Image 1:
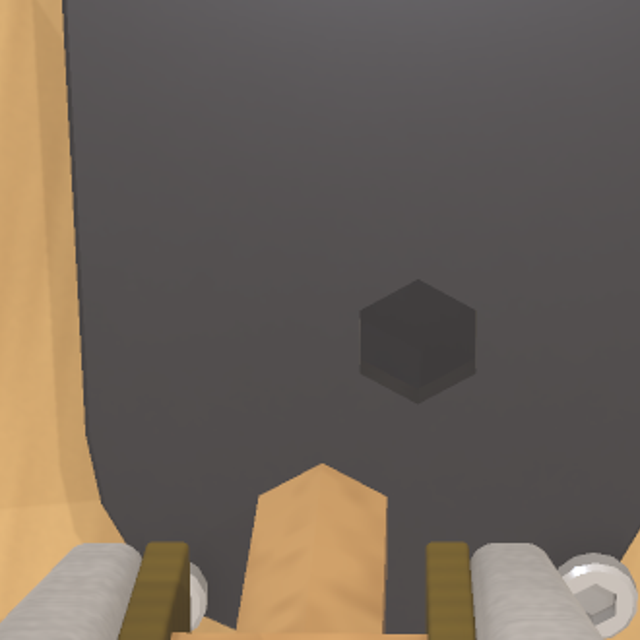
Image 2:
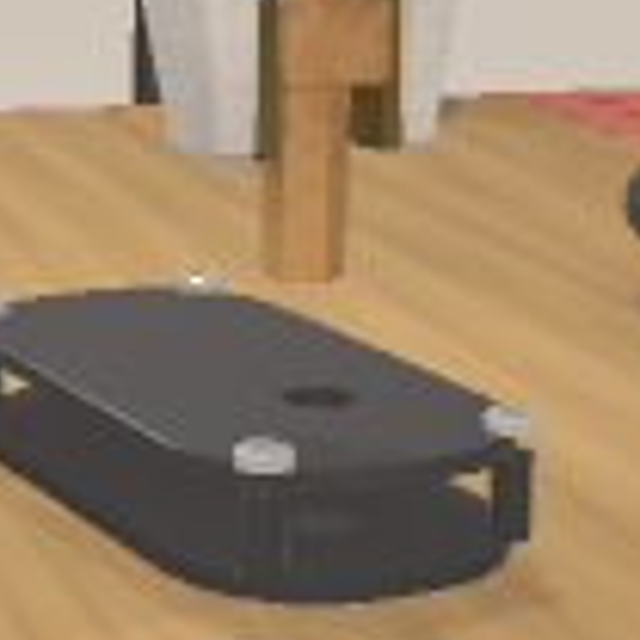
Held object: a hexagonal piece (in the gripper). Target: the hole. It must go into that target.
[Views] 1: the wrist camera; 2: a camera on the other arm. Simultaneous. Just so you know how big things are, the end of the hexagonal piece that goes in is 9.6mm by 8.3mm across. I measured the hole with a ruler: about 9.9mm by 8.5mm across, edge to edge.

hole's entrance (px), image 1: (418, 342)
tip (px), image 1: (323, 529)
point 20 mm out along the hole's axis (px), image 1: (420, 464)
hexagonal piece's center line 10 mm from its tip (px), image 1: (315, 610)
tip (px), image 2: (302, 274)
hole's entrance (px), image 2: (318, 397)
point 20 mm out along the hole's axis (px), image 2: (322, 231)
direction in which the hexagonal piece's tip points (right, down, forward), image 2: [-0.01, 0.98, 0.20]
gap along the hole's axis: 16.9 mm
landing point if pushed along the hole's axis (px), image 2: (299, 417)
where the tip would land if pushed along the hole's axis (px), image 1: (332, 420)
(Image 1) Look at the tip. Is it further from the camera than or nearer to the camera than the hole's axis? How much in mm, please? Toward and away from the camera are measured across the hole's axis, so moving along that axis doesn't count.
further, 6.4 mm
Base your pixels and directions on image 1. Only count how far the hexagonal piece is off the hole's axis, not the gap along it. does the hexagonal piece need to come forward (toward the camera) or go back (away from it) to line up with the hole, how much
forward, 6.4 mm
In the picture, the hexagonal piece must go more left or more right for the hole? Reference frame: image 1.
More right
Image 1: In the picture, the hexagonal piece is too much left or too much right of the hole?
Too much left
